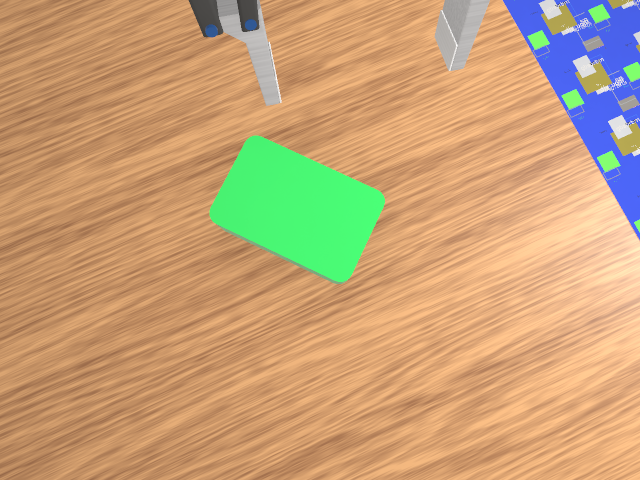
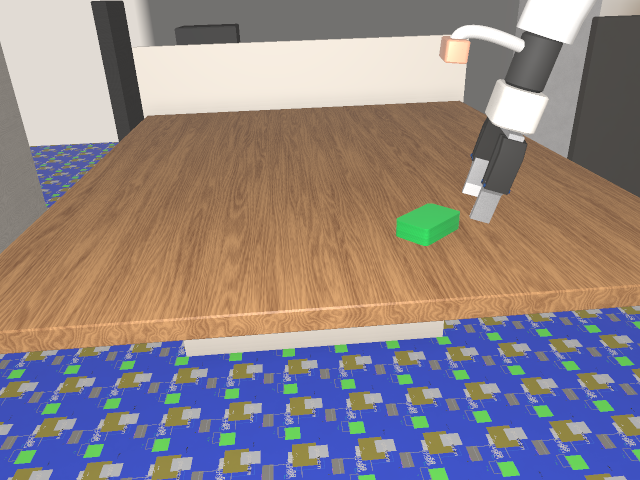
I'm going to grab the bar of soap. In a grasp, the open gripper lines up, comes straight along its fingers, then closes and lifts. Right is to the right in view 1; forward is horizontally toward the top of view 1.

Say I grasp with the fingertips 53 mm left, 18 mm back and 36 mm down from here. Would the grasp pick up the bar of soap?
No.
